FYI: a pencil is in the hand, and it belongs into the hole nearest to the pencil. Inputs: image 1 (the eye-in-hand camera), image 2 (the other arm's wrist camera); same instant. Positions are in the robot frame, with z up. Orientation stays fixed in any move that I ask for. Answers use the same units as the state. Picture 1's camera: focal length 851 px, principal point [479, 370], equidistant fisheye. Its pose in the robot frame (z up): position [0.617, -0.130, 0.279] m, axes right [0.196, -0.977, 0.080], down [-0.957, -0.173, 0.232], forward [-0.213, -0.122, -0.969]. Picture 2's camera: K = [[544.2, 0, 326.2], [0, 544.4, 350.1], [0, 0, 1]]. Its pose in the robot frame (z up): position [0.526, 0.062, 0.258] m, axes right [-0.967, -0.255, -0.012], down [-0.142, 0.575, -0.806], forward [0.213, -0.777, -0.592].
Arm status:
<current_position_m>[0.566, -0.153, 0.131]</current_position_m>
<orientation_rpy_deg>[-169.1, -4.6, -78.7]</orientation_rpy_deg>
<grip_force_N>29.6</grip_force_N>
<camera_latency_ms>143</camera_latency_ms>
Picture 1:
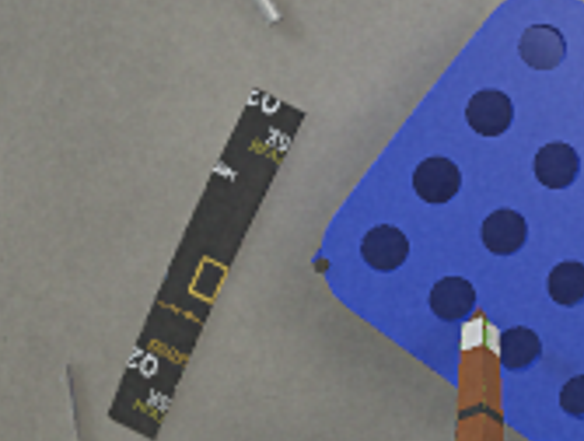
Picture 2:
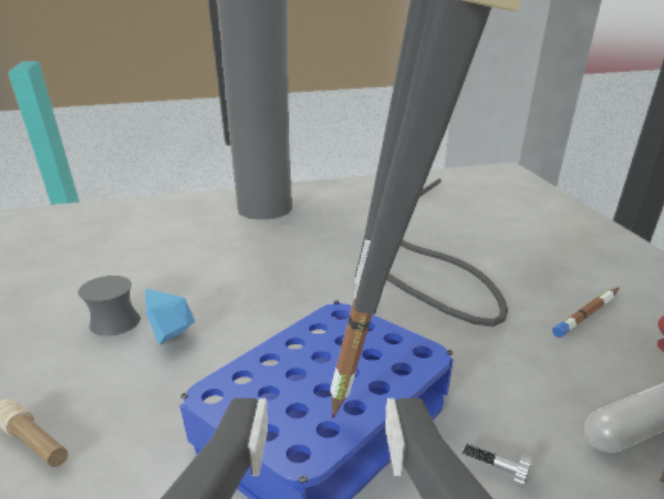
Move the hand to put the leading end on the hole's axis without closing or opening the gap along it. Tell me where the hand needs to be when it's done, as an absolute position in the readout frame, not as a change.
[0.567, -0.145, 0.131]

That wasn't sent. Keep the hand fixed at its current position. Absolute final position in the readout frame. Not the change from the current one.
[0.566, -0.153, 0.131]
